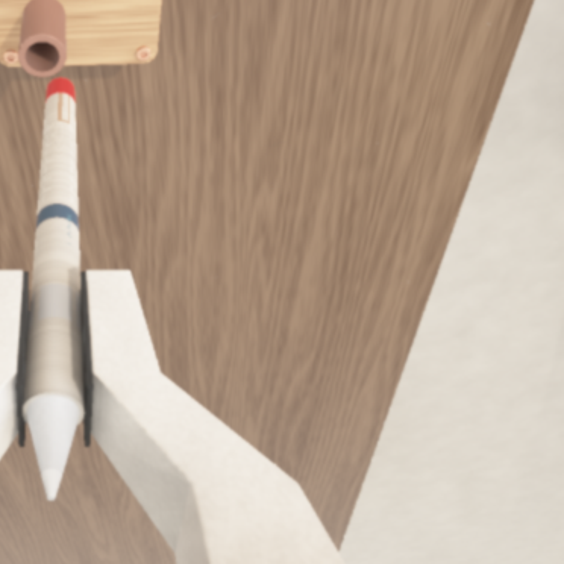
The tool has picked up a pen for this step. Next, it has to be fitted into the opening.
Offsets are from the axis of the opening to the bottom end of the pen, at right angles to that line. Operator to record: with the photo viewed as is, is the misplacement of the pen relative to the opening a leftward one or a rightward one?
Rightward
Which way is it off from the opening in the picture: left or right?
Right
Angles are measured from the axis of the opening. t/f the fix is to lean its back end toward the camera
false
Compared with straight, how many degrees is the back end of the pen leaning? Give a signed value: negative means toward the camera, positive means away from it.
-7.7°
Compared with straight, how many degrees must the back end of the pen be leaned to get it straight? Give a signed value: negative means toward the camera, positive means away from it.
+7.7°
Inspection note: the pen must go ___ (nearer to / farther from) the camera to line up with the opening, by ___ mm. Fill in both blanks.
Nearer to, 6.3 mm
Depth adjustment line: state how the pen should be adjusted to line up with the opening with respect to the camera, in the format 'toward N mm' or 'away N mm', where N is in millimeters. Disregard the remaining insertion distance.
toward 6.3 mm
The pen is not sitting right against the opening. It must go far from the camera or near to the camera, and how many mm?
Near to the camera, by 6.3 mm.
